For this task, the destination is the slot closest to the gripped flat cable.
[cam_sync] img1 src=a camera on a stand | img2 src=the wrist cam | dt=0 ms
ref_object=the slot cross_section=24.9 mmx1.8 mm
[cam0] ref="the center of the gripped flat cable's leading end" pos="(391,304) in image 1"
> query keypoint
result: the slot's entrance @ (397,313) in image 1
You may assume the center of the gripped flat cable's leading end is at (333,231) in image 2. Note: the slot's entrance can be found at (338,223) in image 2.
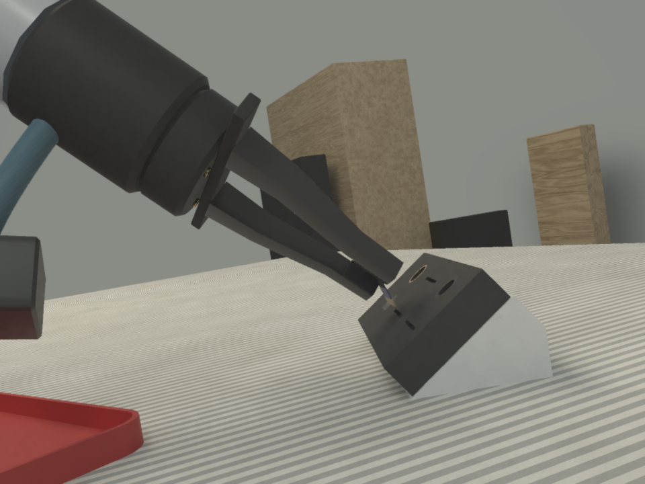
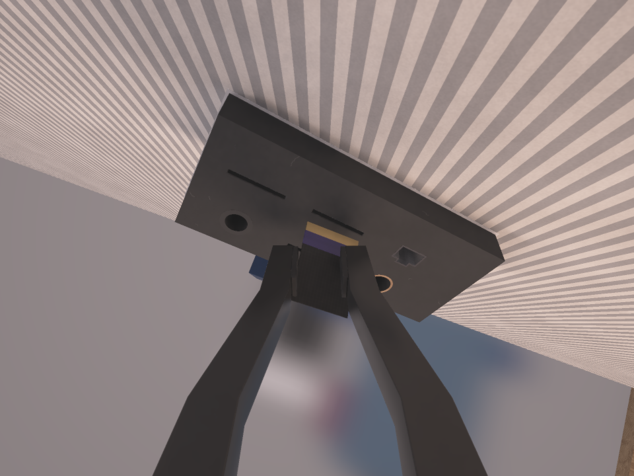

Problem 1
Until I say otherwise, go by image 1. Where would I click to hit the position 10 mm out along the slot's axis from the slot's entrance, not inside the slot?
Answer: (384,299)

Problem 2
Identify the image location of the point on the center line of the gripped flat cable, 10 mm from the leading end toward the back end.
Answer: (382,287)

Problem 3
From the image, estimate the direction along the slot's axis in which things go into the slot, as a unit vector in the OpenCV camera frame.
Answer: [0.71, 0.70, 0.05]

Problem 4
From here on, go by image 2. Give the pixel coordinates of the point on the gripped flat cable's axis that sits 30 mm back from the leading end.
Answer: (321,299)

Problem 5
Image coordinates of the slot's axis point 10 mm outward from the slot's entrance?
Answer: (337,239)

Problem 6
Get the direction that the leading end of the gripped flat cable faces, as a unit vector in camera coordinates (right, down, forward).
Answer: [0.17, -0.86, 0.48]

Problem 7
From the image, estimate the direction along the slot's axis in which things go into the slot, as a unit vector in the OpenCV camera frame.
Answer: [0.07, -0.70, 0.71]

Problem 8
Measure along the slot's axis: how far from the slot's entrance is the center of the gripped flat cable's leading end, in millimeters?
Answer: 6 mm

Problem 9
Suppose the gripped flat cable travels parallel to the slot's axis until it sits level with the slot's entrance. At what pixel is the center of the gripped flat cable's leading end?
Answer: (333,222)

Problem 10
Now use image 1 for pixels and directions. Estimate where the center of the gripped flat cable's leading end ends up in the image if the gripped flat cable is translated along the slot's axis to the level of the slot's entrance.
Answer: (399,312)

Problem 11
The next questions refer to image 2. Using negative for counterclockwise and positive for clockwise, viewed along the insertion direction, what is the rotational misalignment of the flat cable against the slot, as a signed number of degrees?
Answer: -2°

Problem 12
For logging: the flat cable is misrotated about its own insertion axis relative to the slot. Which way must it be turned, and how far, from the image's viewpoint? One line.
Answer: clockwise 2 degrees

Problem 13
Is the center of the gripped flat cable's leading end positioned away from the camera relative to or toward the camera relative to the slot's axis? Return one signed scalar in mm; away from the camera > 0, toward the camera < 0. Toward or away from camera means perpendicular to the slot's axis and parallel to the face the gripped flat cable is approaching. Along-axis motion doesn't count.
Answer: 0

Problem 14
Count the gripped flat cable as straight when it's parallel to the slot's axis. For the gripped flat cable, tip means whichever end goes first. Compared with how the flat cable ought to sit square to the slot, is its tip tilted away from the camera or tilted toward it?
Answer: Toward it

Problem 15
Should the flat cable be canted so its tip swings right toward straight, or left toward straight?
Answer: Left

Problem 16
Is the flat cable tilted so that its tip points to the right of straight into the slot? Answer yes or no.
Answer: yes

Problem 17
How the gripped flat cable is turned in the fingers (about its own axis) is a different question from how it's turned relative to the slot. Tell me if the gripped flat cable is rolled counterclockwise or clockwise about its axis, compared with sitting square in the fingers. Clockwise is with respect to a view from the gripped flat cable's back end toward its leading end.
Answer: clockwise

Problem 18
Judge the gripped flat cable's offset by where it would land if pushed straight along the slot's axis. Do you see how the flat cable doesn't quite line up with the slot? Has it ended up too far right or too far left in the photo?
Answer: It's ended up too far left.

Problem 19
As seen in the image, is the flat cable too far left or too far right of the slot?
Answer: Too far left
